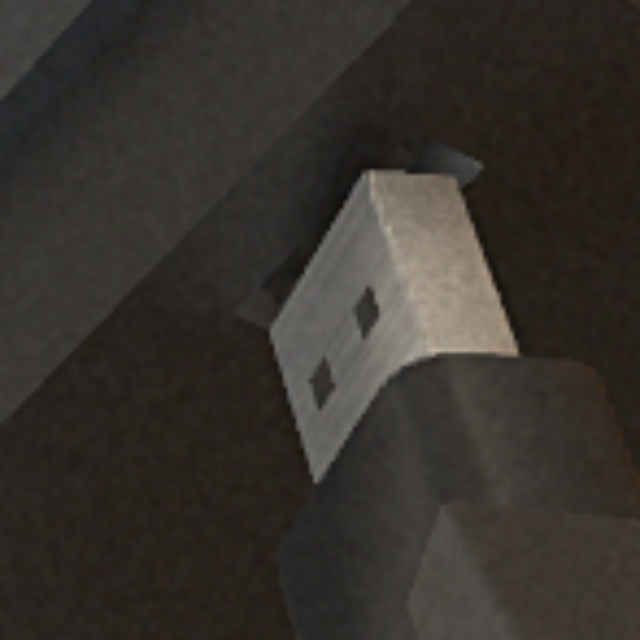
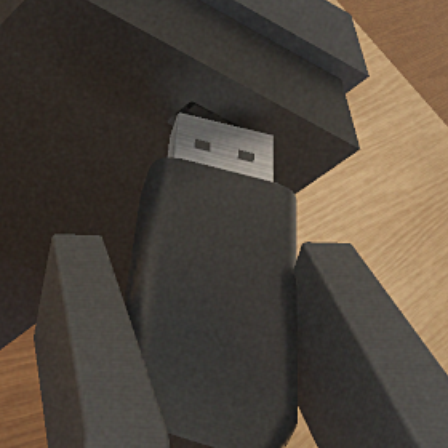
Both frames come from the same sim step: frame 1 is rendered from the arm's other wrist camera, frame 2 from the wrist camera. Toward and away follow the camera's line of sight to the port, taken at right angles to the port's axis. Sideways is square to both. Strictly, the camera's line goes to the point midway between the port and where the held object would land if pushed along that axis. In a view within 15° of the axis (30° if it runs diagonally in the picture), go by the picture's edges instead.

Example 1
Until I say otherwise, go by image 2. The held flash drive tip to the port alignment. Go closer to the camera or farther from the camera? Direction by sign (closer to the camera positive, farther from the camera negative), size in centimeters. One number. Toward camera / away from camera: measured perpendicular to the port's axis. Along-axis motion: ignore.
-0.05
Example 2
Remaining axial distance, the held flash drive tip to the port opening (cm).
0.13 cm
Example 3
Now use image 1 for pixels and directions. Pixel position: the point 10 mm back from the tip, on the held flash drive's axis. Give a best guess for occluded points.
(416, 427)
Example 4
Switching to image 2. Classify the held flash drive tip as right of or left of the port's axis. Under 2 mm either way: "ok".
ok
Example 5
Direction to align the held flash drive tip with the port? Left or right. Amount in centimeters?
0.05 cm left
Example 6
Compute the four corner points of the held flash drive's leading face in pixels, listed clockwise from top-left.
(178, 111), (274, 134), (263, 160), (169, 136)
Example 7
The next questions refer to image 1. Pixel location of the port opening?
(357, 240)
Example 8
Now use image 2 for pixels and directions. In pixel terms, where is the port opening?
(216, 131)
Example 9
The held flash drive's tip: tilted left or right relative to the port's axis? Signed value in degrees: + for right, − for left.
8
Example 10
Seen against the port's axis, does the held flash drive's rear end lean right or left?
Left
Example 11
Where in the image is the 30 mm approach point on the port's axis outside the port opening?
(244, 322)
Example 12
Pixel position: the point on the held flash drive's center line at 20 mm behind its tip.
(213, 241)
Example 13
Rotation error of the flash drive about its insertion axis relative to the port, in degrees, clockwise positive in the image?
-26
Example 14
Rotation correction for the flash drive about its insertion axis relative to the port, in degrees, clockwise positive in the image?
+26
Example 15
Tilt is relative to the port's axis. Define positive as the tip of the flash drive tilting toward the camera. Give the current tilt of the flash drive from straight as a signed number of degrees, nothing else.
-8
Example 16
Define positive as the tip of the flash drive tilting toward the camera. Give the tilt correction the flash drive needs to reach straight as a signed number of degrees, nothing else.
8
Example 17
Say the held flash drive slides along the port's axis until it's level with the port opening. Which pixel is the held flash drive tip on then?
(220, 128)
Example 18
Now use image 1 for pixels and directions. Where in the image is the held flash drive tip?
(358, 253)
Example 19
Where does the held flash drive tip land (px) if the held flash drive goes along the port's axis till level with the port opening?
(347, 235)
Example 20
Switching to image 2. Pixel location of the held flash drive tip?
(221, 135)
